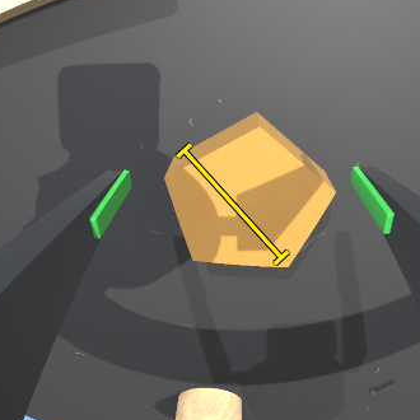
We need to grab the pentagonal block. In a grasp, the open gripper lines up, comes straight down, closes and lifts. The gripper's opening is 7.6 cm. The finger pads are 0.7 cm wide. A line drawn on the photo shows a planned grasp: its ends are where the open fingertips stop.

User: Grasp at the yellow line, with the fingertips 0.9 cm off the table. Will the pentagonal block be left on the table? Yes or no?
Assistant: No
